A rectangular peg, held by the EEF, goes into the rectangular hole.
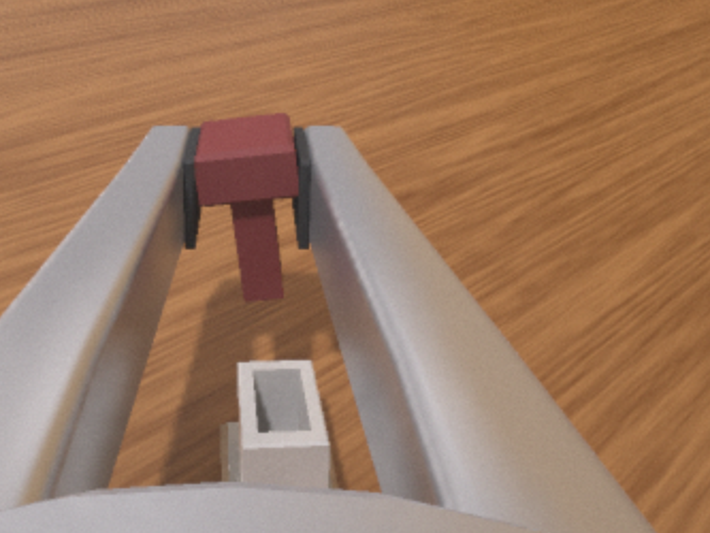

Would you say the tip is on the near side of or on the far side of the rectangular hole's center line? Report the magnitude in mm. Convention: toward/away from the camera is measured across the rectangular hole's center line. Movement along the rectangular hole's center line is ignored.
Far side, 19.4 mm
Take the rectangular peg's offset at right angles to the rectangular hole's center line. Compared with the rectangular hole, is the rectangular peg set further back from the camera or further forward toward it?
Further back
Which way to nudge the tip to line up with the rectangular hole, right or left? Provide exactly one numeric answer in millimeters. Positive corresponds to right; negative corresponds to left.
3.2
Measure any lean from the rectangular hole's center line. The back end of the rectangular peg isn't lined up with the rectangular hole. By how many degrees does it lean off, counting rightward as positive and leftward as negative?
-7°
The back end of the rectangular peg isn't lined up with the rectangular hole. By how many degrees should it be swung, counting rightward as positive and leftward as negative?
+7°
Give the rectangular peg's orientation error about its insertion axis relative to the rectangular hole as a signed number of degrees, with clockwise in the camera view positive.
3°
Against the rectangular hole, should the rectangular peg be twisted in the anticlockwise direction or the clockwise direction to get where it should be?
anticlockwise
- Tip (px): (263, 281)
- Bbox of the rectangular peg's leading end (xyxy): [244, 260, 284, 303]
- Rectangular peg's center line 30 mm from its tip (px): (244, 138)
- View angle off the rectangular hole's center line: 48 degrees
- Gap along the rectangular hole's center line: 9.3 mm
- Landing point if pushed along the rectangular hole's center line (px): (263, 322)
